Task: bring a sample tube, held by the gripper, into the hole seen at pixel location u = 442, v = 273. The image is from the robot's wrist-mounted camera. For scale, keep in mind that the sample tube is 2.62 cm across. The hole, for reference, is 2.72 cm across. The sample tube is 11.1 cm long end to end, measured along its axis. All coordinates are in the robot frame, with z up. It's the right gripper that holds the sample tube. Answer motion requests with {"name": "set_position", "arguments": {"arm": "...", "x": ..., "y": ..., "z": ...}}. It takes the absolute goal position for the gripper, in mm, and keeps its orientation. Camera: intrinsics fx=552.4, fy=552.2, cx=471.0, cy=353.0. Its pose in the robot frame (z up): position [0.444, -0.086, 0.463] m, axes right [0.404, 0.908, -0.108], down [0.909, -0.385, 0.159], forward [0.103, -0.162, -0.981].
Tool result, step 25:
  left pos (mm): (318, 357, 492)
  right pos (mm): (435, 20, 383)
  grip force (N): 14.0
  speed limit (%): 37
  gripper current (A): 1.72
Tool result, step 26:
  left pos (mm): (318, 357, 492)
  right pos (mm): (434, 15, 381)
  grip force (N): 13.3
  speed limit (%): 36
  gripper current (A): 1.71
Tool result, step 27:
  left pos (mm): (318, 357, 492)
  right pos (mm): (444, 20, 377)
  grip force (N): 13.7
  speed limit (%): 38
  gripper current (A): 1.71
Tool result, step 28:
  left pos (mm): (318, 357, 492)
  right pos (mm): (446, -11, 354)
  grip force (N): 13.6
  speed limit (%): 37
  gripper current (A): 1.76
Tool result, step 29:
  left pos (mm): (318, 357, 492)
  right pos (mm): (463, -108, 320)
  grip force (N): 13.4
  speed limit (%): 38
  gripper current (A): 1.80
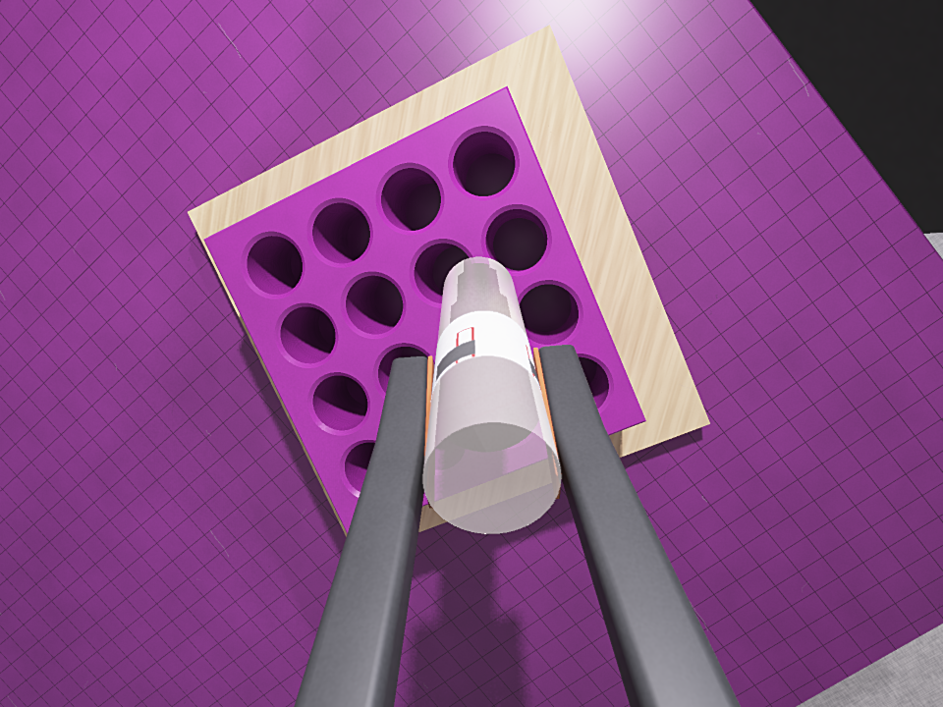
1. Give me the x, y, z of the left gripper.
(318, 357, 492)
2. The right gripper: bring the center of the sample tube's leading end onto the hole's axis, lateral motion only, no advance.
{"name": "set_position", "arguments": {"arm": "right", "x": 450, "y": -124, "z": 320}}
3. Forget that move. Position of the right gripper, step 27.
(444, 20, 377)
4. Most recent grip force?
13.4 N
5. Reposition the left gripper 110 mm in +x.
{"name": "set_position", "arguments": {"arm": "left", "x": 428, "y": 357, "z": 492}}
